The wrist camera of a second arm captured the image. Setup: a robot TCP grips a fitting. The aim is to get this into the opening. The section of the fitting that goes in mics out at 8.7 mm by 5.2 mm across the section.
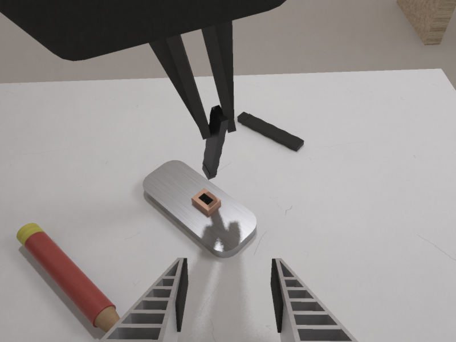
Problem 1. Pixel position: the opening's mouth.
(205, 199)

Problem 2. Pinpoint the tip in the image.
(208, 173)

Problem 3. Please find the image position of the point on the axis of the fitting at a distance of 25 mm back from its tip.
(212, 151)

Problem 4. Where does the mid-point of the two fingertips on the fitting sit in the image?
(218, 131)

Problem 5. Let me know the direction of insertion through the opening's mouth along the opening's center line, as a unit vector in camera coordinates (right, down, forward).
[0.05, 0.66, 0.75]

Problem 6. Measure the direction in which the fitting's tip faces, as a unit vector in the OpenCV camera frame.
[-0.14, 0.50, 0.85]

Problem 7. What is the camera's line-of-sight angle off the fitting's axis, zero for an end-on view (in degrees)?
31

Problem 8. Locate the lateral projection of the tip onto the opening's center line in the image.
(203, 183)

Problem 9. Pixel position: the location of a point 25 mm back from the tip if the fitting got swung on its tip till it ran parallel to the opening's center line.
(204, 145)

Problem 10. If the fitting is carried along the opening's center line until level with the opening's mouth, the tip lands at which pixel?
(210, 189)

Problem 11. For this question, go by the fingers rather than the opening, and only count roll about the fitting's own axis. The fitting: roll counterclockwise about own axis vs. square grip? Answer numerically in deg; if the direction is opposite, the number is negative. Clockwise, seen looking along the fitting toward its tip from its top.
+16

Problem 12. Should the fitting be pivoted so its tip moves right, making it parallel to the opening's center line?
Yes

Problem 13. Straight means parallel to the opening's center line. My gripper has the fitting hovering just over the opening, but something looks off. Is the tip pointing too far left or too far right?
Too far left.

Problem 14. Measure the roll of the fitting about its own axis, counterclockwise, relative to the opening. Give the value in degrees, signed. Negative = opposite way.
-17

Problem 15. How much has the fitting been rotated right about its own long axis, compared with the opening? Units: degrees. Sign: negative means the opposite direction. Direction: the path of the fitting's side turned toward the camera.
-17

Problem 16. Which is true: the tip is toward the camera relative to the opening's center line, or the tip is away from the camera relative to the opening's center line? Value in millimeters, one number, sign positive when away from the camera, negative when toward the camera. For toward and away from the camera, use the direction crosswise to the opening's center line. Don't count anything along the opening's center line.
+7

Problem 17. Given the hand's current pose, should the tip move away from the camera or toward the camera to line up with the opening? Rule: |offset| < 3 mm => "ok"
Toward

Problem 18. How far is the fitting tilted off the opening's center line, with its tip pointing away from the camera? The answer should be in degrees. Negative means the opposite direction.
+13

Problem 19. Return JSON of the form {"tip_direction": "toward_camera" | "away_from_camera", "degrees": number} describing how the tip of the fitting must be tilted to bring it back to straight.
{"tip_direction": "toward_camera", "degrees": 13}

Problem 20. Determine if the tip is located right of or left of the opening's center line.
Right
